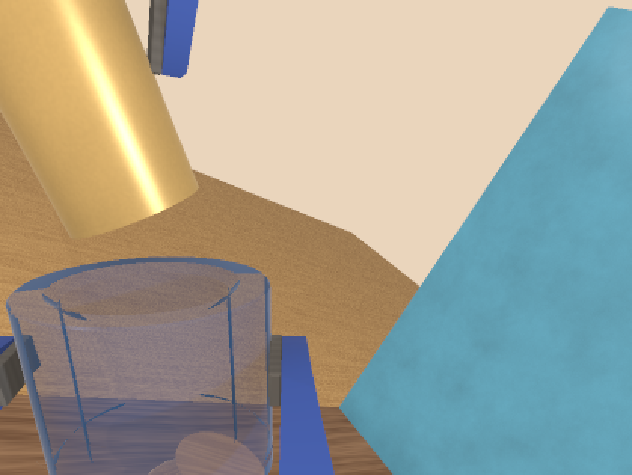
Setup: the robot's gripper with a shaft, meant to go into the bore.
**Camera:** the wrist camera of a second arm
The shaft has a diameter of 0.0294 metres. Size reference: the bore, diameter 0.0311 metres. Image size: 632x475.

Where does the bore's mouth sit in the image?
(145, 283)
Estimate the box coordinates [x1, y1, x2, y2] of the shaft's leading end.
[70, 185, 198, 239]
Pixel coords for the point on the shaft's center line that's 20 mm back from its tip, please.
(89, 112)
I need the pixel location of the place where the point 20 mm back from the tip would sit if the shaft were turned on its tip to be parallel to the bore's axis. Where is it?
(122, 106)
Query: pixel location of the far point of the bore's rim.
(143, 265)
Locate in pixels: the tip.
(135, 210)
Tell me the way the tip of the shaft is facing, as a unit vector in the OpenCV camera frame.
[0.30, 0.82, 0.49]
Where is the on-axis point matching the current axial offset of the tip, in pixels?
(138, 226)
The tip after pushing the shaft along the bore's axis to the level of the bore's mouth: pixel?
(141, 258)
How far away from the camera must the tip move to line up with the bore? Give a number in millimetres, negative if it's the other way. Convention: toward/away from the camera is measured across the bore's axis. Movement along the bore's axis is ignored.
-22
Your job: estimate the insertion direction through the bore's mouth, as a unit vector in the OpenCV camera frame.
[0.00, 0.91, 0.42]
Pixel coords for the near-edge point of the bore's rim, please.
(149, 309)
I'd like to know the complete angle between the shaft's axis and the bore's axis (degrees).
18.6
